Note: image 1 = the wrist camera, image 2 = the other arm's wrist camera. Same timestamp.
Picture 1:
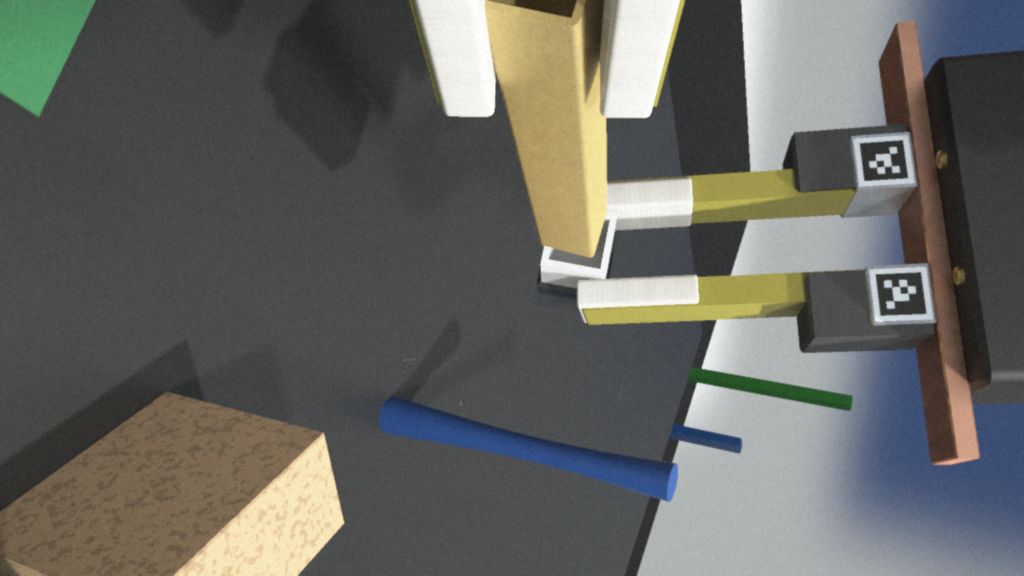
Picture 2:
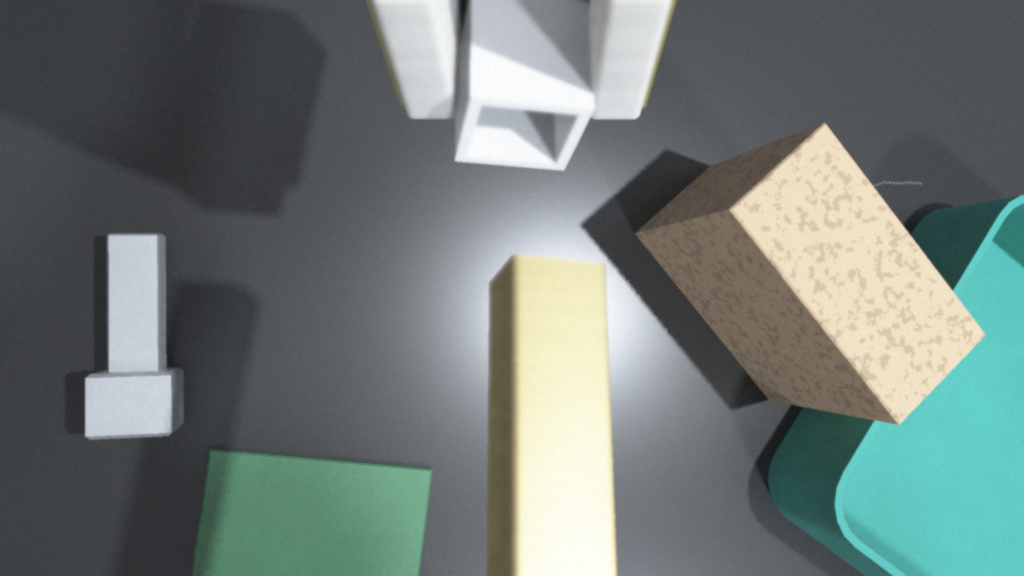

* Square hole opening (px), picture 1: [579, 239]
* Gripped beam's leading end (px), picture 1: [573, 225]
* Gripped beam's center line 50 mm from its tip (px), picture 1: [564, 151]
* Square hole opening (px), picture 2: [520, 136]
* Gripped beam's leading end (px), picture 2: [545, 274]
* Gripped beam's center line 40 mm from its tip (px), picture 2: [549, 539]
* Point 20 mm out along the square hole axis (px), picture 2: [522, 246]
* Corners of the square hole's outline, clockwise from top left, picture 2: [481, 105], [579, 114], [556, 164], [467, 156]
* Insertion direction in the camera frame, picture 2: [-0.01, -0.93, 0.38]
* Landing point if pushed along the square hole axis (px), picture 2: [541, 143]
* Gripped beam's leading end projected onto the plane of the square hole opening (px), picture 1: [571, 250]
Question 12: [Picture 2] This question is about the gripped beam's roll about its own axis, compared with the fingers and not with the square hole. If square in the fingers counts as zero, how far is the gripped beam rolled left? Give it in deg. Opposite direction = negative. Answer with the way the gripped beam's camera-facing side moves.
-15.2
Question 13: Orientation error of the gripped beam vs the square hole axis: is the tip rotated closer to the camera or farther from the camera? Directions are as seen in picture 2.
Closer
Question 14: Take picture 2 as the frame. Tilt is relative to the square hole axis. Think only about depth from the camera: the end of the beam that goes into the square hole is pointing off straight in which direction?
Toward the camera
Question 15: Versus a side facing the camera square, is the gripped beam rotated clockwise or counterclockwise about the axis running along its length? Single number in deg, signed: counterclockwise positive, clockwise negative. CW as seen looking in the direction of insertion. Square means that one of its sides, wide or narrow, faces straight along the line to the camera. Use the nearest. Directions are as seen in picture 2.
-18.3
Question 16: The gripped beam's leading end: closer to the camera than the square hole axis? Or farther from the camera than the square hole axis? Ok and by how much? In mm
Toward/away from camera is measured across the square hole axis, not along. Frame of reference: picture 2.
Farther, 2 mm
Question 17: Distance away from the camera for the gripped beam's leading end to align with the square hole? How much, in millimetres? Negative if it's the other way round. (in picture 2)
-2
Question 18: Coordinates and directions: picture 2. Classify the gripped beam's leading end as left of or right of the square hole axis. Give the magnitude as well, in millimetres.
Right, 3 mm
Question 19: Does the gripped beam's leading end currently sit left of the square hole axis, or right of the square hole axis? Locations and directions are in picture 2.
Right
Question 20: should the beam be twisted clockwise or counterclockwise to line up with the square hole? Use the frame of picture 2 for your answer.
counterclockwise
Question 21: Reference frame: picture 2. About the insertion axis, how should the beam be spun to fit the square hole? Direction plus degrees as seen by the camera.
CCW 5.1°
